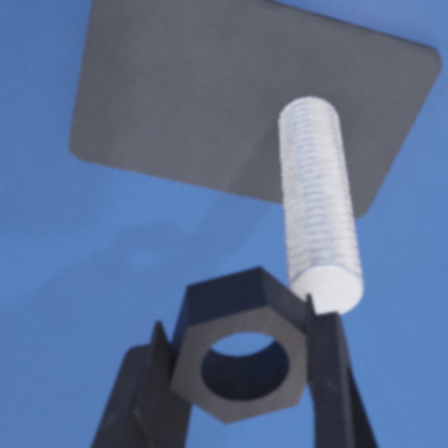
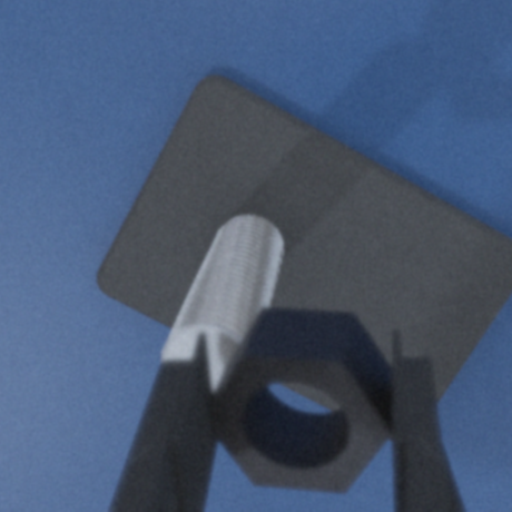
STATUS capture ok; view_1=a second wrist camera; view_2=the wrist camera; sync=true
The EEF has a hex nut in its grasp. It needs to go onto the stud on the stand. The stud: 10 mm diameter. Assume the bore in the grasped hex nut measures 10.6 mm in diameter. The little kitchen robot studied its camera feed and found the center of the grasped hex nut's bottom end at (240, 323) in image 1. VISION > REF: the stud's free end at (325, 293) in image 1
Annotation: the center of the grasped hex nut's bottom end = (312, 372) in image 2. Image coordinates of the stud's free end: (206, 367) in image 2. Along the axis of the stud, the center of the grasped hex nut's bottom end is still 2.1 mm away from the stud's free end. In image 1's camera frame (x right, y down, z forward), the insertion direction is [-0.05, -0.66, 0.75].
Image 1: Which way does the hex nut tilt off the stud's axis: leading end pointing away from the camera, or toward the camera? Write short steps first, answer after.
If it were straight, the hex nut would be seen about 50° from end-on
It's seen about 38° from end-on
Its rear end leans 50 - 38 = 12° toward the camera, so its leading end points away from the camera
Answer: Away

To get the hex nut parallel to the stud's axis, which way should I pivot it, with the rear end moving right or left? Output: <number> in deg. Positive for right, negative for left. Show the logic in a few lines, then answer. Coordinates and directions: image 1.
Leading end at (240, 323)
10 mm back along its center line: (246, 376)
If it were straight, that would be at (239, 389)
The difference has a component of 8.3 px right
At about 8.59 px/mm, that's 8.3 / 8.59 = 1.0 mm
Its rear end leans asin(1.0 / 10) = 6° that way, so its leading end points left
Answer: -6

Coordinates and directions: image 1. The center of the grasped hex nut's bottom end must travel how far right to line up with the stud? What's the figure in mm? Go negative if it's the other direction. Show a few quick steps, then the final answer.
Leading end at (240, 323), stud at (325, 293)
Gap along the axis ≈ 2.1 mm
Pushed straight on, it lands at (240, 310)
Its miss has a component of 85.7 px left
Scale that way ≈ 7.78 px/mm
Offset = 85.7 / 7.78 = 11.0 mm
Answer: 11.0
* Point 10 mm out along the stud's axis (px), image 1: (331, 356)
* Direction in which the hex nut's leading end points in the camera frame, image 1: [-0.15, -0.49, 0.86]
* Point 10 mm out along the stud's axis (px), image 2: (188, 415)
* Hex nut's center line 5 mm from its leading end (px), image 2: (302, 403)
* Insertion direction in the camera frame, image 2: [-0.01, -0.30, 0.95]
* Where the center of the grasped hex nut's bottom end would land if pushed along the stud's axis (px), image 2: (313, 363)

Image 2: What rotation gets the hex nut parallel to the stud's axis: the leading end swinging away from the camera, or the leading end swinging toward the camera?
Away

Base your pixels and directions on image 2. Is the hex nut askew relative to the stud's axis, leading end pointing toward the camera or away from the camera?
Toward

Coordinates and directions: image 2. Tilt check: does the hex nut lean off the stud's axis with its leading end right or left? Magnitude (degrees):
Right, 5 deg
